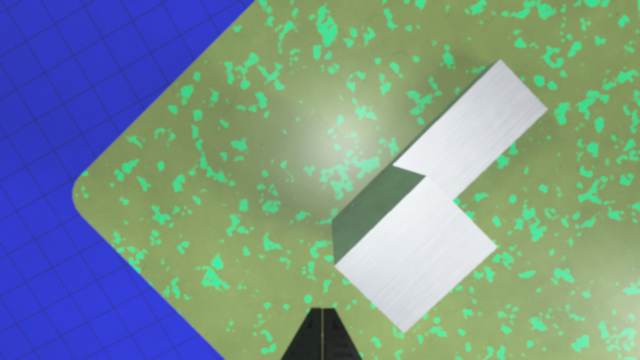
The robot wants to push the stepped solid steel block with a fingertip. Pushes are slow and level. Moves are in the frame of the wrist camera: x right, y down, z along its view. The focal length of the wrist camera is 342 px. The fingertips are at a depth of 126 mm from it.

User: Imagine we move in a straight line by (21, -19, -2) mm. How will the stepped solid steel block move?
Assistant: It slides along with almost no turn.
